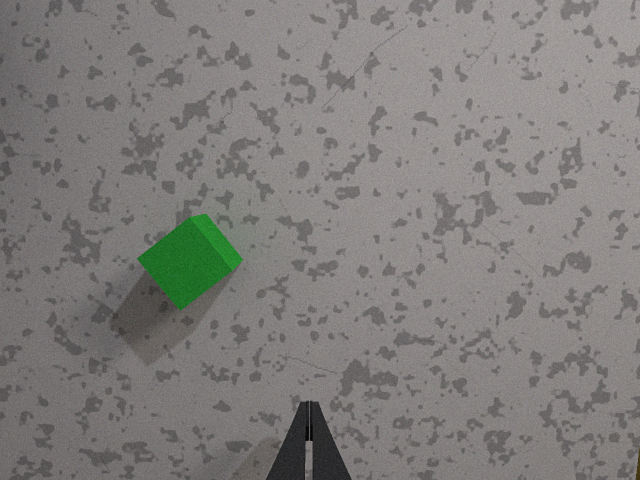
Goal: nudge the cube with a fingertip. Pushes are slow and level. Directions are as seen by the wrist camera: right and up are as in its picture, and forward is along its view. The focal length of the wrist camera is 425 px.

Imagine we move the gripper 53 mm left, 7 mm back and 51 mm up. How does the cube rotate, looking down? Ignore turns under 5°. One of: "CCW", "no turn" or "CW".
CW

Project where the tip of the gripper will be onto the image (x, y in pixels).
[170, 279]
